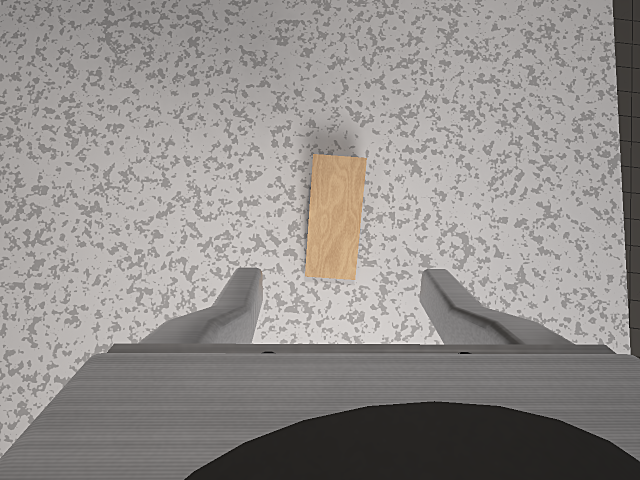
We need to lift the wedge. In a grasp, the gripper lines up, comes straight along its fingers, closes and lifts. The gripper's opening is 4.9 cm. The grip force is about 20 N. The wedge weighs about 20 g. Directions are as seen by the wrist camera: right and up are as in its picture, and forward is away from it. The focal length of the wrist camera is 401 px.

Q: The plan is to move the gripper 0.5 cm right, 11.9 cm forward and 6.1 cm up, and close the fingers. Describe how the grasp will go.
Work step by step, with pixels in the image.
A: Open fingertips: (298, 162) and (379, 164)
Their height above the table: 1.6 cm
Way in: clear.
The fingers overlap it by 1.2 cm from their tips.
Width at the pads: 3.1 cm
Once gripped, the pads press on it head-on.
Weight: about 20 g
Center of mass: (335, 205)
The pads can hold that.
Answer: It's held firmly, and lifts cleanly.
